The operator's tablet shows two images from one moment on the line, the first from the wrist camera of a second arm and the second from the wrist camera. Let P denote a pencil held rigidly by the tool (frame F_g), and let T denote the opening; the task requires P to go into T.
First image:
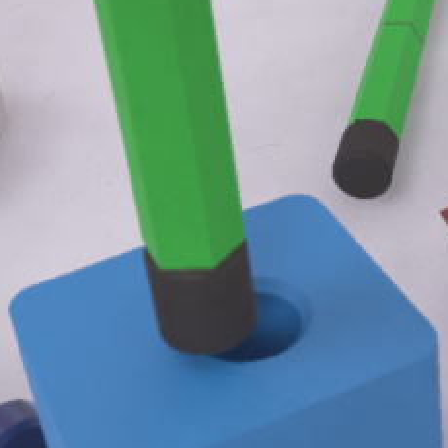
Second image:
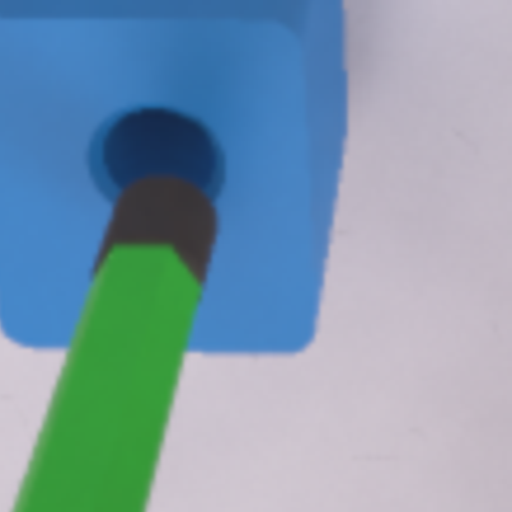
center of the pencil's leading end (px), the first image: [209, 326]
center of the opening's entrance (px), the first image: [248, 317]
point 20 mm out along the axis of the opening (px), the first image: [224, 160]
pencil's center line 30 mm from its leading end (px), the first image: [165, 75]
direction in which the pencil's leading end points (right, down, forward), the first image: [0.10, 0.83, 0.54]
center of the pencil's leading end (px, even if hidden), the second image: [167, 215]
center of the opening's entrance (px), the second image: [156, 164]
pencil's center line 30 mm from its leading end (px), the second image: [103, 430]
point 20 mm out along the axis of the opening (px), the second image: [113, 292]
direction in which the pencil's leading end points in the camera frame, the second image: [0.07, -0.38, 0.92]
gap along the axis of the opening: 2 mm
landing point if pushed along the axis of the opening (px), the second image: [170, 205]
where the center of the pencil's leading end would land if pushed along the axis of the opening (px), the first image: [211, 339]

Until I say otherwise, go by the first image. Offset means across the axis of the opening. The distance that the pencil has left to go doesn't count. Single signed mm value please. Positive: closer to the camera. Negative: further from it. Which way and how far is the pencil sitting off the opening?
2
